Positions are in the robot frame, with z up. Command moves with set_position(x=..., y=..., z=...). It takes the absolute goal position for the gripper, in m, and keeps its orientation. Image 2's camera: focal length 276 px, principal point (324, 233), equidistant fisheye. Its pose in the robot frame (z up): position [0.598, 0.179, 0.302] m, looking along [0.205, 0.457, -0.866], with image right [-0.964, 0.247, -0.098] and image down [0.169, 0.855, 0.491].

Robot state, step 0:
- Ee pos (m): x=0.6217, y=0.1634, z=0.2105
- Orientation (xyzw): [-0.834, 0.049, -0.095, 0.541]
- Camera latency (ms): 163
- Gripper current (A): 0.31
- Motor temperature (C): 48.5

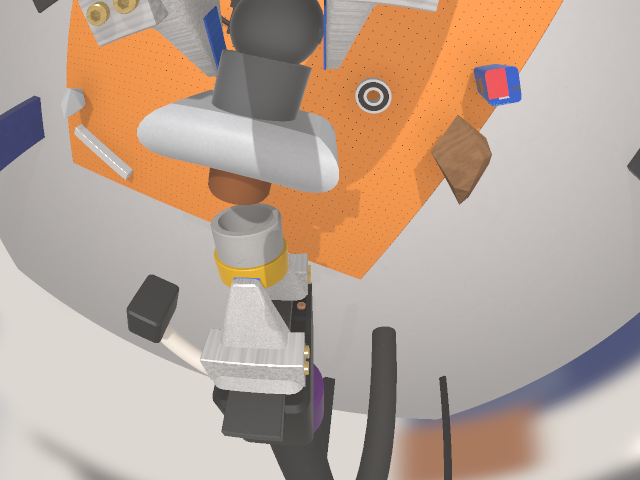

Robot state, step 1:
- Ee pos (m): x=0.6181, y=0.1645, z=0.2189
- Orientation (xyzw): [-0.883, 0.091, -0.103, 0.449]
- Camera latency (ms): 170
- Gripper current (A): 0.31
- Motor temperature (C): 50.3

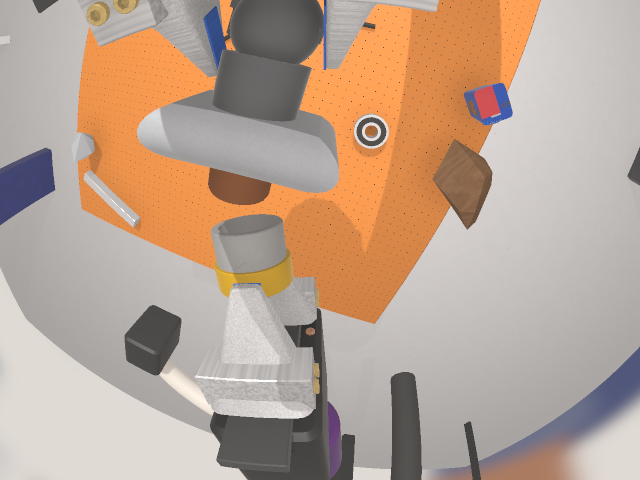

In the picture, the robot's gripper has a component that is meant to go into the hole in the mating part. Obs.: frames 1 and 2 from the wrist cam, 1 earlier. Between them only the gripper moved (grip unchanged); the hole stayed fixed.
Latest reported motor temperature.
50.3 C
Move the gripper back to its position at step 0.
set_position(x=0.6217, y=0.1634, z=0.2105)
